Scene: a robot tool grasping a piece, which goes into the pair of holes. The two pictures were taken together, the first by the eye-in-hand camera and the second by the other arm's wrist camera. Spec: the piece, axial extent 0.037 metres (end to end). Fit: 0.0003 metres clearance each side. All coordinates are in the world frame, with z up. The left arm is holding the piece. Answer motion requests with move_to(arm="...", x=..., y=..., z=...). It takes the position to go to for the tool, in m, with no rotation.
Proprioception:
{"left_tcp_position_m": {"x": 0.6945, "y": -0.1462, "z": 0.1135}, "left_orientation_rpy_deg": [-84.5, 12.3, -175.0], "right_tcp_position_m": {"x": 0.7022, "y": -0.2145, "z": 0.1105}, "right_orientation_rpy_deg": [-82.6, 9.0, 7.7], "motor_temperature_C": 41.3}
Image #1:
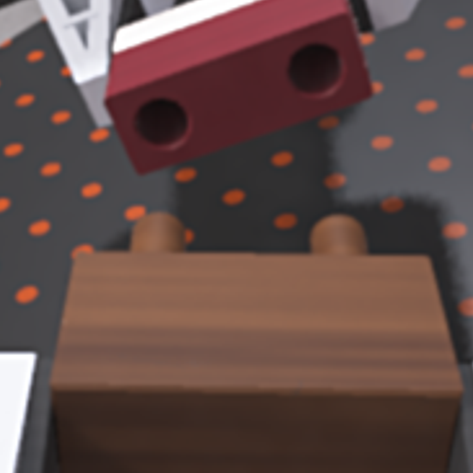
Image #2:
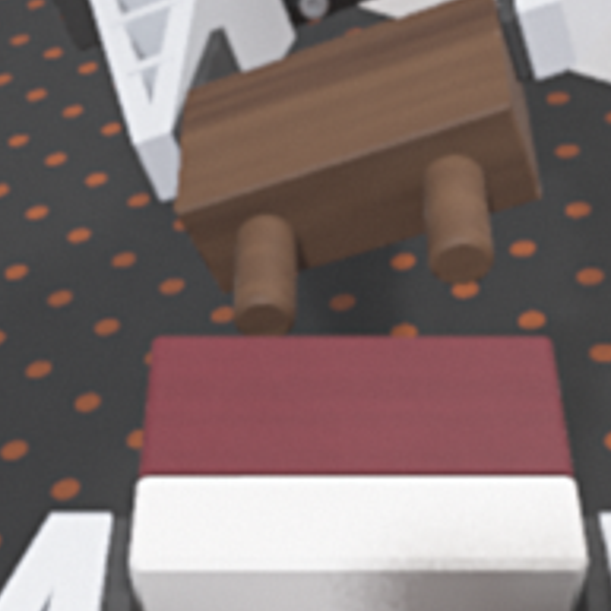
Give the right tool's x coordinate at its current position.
0.7022
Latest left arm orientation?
[-84.5, 12.3, -175.0]
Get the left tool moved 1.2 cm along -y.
move_to(arm="left", x=0.6945, y=-0.1582, z=0.1135)
